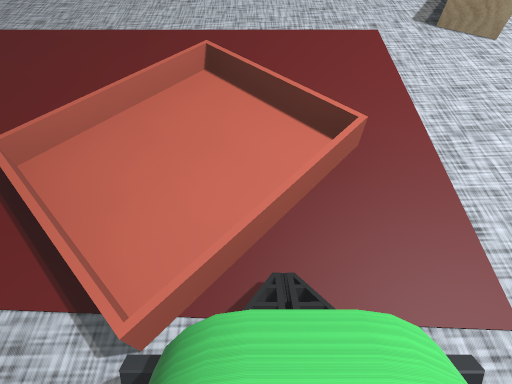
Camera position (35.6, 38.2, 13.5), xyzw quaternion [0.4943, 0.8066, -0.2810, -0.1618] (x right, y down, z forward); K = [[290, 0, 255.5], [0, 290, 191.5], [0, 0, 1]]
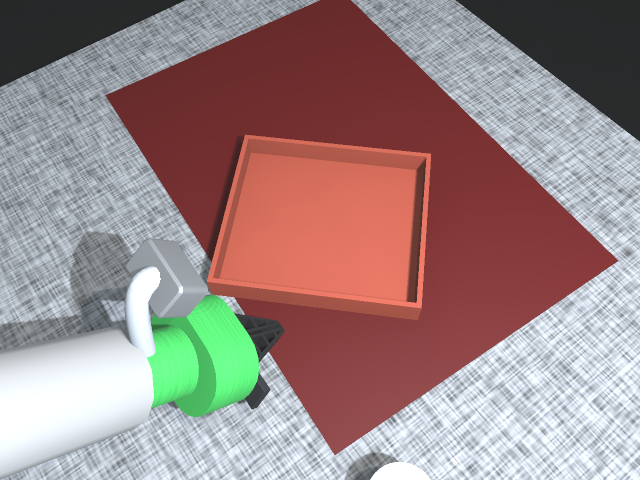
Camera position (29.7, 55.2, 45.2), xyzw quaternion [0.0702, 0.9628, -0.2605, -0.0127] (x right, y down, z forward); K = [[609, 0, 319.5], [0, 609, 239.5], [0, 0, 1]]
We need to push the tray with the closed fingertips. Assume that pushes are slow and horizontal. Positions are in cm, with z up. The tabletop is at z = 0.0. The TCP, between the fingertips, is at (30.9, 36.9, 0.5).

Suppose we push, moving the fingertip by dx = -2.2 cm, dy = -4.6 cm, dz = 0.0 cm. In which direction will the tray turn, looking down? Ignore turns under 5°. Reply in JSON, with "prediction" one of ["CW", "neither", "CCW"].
{"prediction": "neither"}
